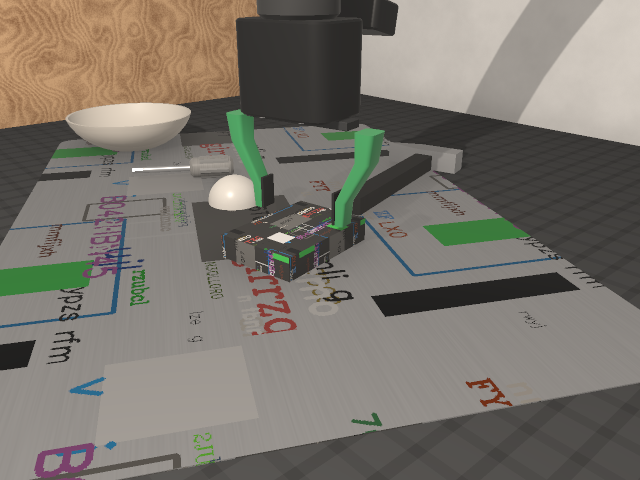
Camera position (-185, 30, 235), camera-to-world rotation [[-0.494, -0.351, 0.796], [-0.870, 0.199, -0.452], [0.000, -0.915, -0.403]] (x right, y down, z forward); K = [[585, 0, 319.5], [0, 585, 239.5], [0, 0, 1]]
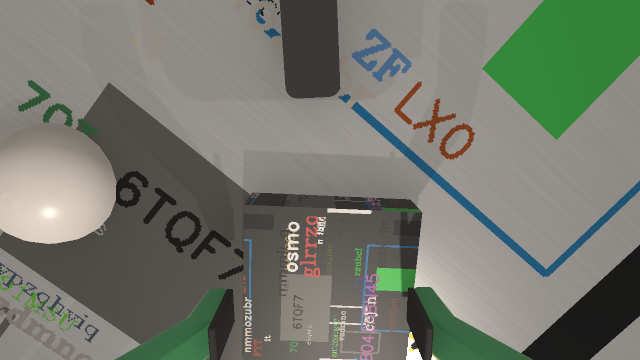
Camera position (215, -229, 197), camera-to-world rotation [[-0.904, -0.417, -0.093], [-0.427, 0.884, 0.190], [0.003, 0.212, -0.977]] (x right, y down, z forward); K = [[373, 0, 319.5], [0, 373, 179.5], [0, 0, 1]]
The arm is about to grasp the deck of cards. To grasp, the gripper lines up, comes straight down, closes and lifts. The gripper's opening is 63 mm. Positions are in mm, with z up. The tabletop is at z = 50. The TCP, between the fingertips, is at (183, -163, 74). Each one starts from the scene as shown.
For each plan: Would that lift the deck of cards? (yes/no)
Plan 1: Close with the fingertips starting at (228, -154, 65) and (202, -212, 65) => no
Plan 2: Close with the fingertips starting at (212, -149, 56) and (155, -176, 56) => no
